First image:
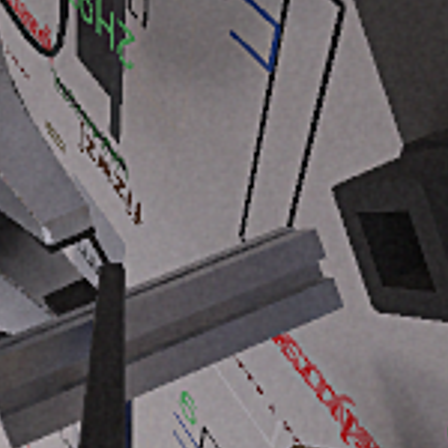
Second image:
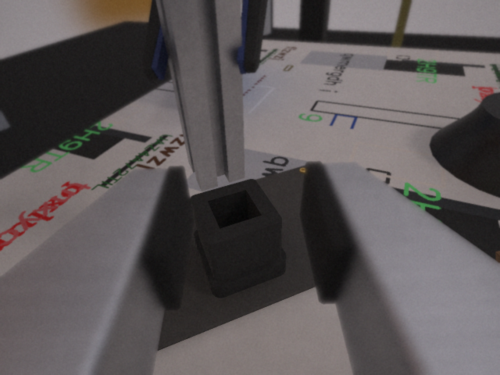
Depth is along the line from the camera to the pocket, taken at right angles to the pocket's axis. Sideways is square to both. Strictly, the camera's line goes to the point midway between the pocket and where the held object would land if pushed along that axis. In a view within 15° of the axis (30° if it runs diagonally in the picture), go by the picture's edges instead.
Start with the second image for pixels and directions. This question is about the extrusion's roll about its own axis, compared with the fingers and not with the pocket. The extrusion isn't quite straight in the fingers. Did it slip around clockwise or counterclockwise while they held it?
It slipped around counterclockwise, 31 degrees.

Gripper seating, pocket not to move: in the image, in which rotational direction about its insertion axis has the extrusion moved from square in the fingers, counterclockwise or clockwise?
Counterclockwise

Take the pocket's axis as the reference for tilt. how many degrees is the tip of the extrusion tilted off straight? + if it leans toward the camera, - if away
-8°

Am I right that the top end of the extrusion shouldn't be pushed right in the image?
Yes

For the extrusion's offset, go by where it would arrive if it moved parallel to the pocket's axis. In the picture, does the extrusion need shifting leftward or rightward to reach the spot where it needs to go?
It needs shifting rightward.

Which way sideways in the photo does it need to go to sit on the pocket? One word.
right
